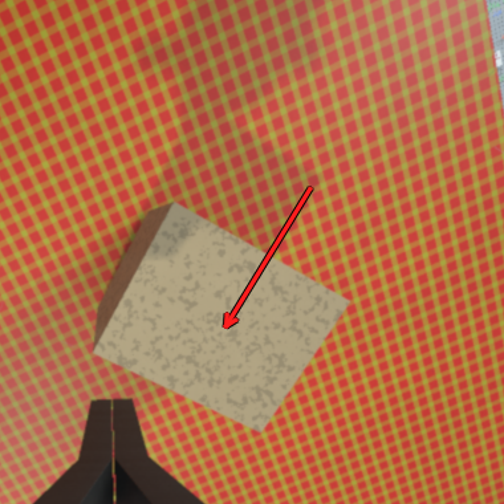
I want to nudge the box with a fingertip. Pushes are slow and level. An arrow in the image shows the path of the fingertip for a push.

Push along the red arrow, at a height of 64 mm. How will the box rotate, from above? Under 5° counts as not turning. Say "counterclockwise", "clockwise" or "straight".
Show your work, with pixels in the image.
The push goes from (310, 188) to (226, 326).
In the image, it goes mostly down.
The center of mass is at (196, 305). Projected to the push's height, it's at (205, 313).
The push's line passes right of the center of mass.
Pushing down, right of the center of mass, turns it clockwise.
Answer: clockwise
